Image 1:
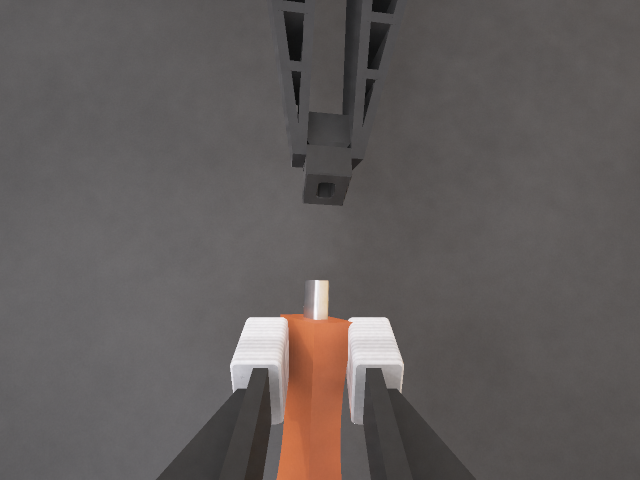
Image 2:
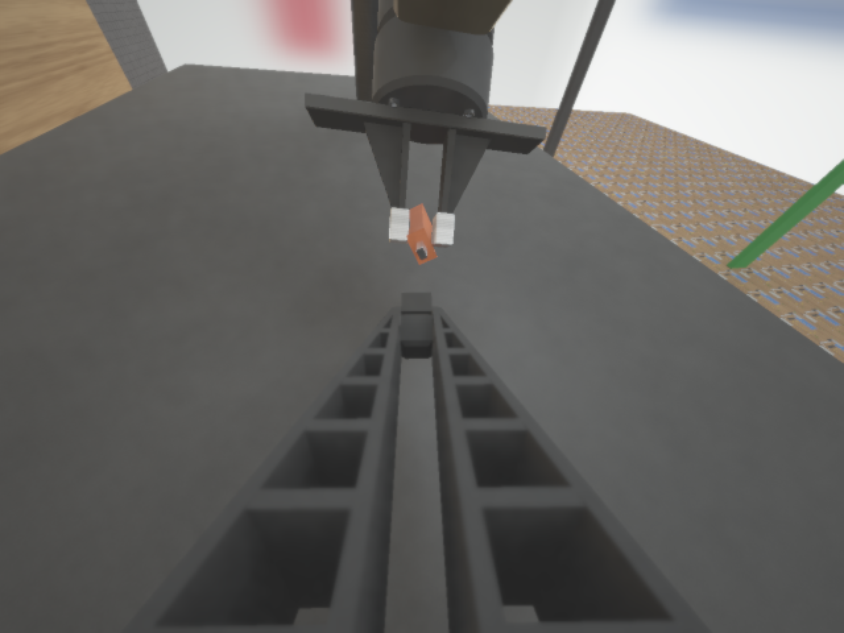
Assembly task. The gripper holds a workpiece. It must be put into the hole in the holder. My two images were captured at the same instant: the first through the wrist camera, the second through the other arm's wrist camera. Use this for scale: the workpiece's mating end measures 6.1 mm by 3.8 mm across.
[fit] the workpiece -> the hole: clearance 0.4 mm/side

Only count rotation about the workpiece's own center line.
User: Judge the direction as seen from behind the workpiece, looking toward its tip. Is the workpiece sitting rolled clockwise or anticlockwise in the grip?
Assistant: Clockwise
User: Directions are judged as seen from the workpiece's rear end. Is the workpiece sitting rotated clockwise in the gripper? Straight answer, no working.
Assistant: Yes
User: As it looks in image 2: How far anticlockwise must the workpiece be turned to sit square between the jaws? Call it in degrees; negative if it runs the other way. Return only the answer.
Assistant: -31
